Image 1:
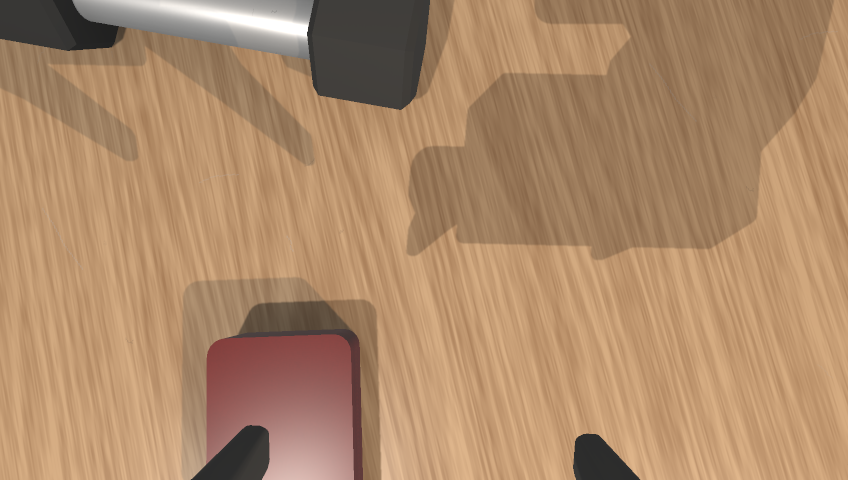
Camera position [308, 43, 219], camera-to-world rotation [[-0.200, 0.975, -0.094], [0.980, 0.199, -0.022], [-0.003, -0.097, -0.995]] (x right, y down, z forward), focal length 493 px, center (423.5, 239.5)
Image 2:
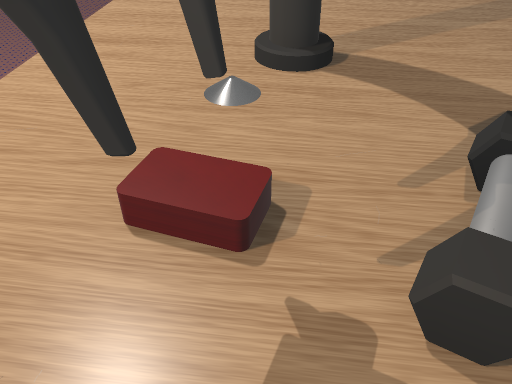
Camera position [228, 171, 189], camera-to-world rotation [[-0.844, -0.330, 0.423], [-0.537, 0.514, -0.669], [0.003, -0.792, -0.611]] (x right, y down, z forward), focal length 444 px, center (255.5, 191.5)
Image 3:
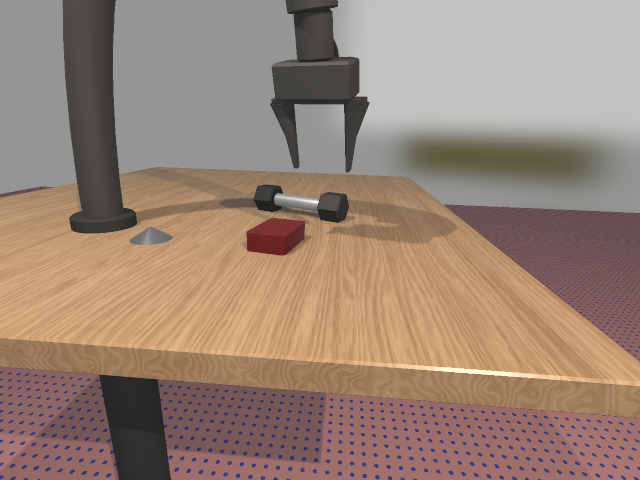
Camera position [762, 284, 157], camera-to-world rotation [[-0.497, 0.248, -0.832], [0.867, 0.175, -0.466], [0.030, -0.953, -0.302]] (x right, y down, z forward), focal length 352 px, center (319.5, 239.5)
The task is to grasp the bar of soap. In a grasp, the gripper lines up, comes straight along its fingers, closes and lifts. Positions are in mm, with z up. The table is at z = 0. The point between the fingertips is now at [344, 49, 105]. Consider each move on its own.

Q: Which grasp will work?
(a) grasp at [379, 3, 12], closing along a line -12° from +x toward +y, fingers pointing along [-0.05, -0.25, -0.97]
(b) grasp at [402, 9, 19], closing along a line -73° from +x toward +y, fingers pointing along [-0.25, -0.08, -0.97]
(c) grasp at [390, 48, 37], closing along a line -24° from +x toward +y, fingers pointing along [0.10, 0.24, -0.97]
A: (b)
